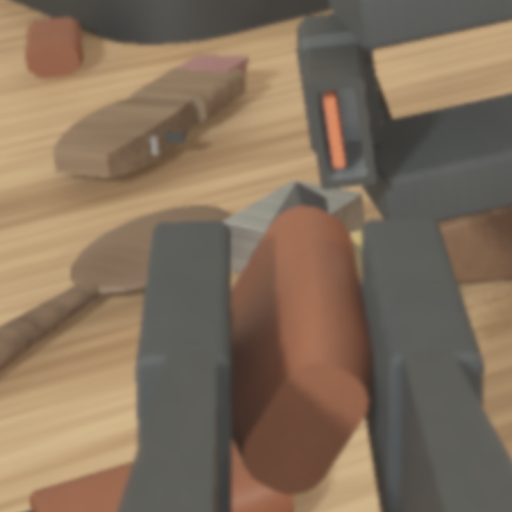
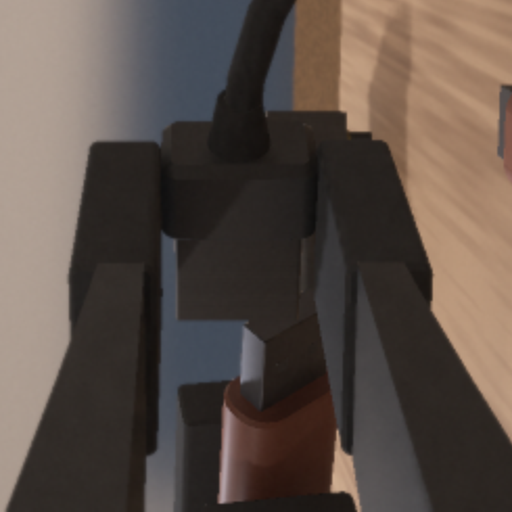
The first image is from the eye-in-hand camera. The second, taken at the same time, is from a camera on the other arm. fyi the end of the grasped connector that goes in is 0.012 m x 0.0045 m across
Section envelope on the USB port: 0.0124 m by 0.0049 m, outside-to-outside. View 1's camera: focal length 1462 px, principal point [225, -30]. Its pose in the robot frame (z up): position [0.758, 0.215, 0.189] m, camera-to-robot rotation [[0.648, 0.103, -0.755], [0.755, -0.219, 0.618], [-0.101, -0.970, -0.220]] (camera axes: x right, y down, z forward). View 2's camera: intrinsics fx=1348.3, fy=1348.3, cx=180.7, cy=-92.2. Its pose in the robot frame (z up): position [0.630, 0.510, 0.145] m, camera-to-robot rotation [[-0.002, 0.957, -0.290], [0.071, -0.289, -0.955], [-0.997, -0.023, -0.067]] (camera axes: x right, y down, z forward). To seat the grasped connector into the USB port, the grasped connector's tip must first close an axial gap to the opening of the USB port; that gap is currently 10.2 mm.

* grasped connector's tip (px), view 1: [287, 228]
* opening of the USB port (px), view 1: [341, 134]
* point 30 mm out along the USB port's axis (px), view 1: [344, 242]
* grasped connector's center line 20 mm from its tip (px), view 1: [294, 303]
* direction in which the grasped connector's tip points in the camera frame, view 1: [0.01, -0.25, 0.97]
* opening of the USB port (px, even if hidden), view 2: [236, 298]
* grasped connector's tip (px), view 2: [288, 313]
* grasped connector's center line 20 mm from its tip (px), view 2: [280, 428]
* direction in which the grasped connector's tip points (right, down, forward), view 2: [0.02, -0.91, -0.41]
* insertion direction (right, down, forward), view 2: [-0.01, -0.88, -0.47]
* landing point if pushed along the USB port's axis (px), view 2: [290, 254]
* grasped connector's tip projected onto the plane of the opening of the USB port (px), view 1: [289, 193]
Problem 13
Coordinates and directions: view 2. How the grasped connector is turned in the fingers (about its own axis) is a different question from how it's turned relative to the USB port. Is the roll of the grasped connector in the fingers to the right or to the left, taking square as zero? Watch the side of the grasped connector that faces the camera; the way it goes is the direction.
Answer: right
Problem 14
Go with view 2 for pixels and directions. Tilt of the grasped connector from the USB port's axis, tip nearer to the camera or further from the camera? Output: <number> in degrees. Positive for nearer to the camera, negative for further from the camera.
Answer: -4
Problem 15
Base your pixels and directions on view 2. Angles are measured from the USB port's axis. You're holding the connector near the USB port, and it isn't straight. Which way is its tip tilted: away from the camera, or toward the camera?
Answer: away
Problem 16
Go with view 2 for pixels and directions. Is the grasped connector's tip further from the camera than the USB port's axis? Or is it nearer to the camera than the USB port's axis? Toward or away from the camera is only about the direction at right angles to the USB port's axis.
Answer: further
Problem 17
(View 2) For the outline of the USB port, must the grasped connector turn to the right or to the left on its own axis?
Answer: left
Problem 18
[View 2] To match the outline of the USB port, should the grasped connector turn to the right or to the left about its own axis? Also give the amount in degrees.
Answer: 38 degrees left
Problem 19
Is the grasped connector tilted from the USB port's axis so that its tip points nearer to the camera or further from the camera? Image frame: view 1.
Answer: further
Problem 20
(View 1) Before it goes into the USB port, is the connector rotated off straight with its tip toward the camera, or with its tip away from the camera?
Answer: It's rotated with its tip away from the camera.
